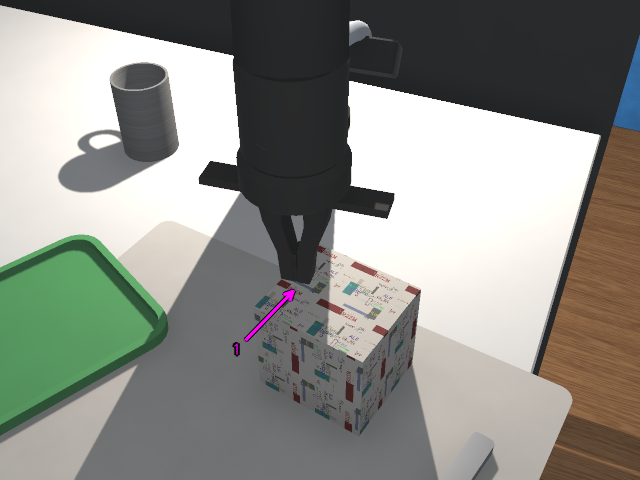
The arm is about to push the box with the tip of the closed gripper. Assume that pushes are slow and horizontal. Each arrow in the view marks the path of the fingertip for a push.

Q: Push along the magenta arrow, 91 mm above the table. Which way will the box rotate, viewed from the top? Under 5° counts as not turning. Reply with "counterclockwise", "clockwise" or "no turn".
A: clockwise
